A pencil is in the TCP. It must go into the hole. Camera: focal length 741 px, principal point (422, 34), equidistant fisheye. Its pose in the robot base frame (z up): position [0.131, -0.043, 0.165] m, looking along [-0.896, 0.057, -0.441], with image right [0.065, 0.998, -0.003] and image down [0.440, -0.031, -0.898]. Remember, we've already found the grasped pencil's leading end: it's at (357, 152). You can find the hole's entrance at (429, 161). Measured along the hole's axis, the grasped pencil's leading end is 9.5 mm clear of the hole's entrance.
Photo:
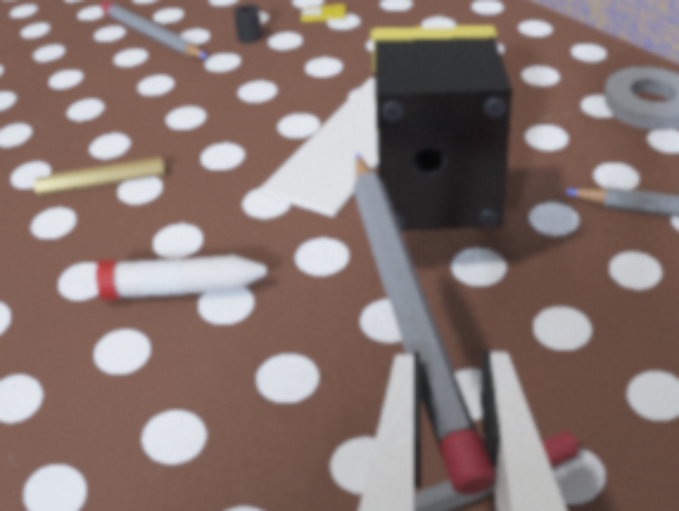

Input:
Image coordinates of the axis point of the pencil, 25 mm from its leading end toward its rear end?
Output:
(373, 201)
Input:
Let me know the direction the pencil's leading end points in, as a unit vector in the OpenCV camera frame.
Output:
[-0.26, -0.41, 0.87]
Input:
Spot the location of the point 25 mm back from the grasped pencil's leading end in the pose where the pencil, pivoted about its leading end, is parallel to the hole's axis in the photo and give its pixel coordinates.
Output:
(356, 204)
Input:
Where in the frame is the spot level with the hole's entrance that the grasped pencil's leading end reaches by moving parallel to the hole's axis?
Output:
(357, 135)
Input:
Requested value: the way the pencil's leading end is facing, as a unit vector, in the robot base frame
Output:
[-0.98, -0.19, -0.01]
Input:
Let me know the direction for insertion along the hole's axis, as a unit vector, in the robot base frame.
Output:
[-1.00, 0.00, 0.00]
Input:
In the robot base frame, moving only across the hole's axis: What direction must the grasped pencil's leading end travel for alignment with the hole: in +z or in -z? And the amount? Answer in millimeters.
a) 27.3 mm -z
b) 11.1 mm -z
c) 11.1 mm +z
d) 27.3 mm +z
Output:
b
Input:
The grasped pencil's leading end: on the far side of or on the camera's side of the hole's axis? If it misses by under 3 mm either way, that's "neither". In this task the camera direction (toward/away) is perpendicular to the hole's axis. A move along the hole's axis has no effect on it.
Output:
Camera's side
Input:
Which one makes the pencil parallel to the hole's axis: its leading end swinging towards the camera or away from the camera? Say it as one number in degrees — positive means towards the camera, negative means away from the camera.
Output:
1
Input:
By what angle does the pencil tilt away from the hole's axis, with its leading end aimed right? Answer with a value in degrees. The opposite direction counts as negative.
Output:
-11
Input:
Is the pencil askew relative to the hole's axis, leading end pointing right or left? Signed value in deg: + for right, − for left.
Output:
-11
